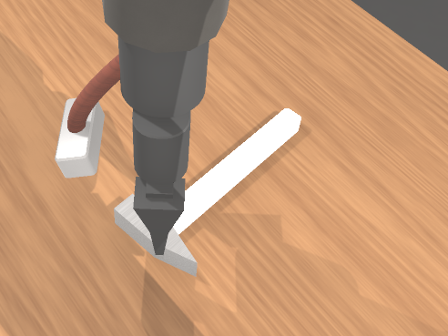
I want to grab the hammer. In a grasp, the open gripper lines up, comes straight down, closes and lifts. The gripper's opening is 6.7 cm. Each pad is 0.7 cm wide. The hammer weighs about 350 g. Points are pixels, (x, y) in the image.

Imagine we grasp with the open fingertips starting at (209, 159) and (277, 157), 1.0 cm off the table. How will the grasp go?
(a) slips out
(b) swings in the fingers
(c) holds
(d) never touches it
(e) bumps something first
b
